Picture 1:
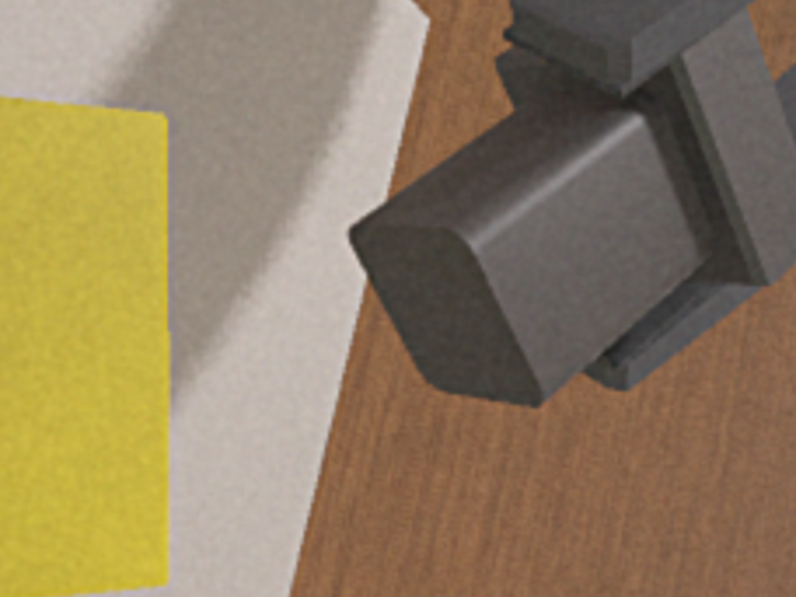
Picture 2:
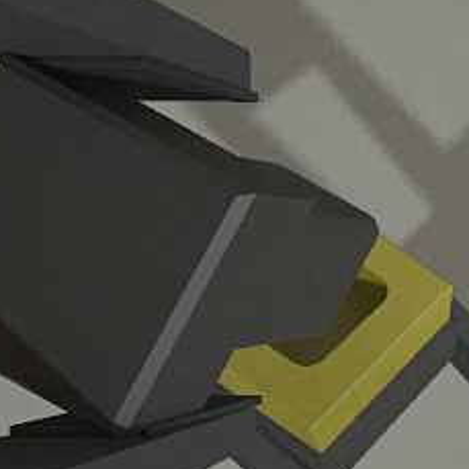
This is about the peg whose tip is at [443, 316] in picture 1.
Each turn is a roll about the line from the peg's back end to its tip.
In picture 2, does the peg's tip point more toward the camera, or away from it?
away

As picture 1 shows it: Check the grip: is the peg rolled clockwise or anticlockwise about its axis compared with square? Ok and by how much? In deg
29.0° anticlockwise

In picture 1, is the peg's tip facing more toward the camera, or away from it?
toward
